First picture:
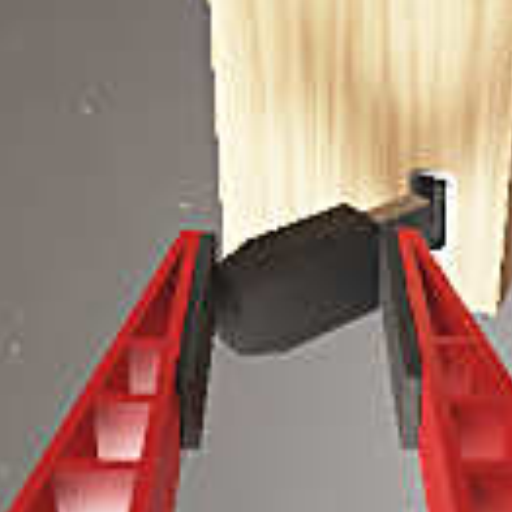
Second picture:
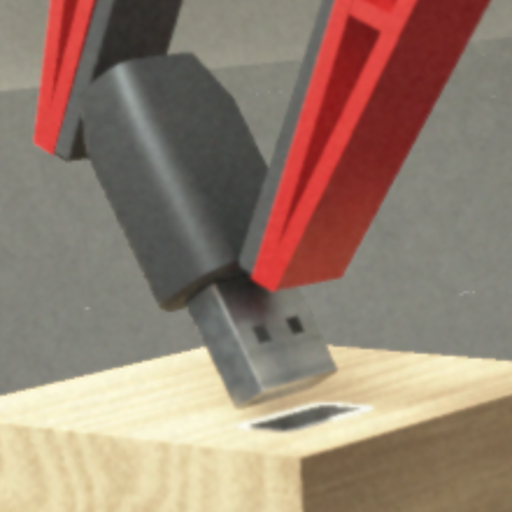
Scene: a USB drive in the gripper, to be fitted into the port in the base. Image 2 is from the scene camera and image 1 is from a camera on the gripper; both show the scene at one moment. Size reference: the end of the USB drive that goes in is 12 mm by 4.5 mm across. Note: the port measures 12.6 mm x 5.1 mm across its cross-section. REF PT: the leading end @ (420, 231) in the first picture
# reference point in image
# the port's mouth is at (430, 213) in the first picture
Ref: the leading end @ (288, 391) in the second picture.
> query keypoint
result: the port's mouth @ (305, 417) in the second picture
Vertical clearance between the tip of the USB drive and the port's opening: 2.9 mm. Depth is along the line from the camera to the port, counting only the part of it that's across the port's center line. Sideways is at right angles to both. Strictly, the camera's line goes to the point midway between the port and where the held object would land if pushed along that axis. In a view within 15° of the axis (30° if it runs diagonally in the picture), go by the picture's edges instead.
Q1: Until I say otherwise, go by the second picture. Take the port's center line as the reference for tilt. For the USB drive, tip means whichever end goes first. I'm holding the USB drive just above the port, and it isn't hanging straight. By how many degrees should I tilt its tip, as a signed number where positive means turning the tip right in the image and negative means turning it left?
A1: -23.2°
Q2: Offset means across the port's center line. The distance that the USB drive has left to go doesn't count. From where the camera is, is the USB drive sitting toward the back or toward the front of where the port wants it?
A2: front
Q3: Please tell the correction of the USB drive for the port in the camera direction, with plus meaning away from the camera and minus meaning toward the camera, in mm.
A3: +1.1 mm
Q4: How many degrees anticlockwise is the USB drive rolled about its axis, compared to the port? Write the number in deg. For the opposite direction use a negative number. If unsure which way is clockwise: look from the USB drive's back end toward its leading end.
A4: -0.4
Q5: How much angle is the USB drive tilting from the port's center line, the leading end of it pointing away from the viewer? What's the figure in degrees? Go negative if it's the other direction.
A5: -18.5
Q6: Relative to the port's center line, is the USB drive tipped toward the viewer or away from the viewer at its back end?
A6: Away
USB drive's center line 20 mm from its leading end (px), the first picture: (317, 274)
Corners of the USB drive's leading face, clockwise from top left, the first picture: (412, 191), (432, 202), (429, 271), (409, 259)
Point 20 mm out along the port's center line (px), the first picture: (387, 274)
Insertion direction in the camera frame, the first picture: [0.42, -0.47, 0.78]
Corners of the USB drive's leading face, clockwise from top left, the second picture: (234, 412), (265, 392), (340, 370), (310, 389)
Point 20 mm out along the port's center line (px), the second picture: (297, 215)
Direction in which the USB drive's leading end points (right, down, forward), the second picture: [0.43, 0.89, -0.16]
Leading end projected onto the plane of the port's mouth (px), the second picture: (289, 420)
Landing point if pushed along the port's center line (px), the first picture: (426, 223)
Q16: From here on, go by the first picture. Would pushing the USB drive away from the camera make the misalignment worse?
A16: Yes
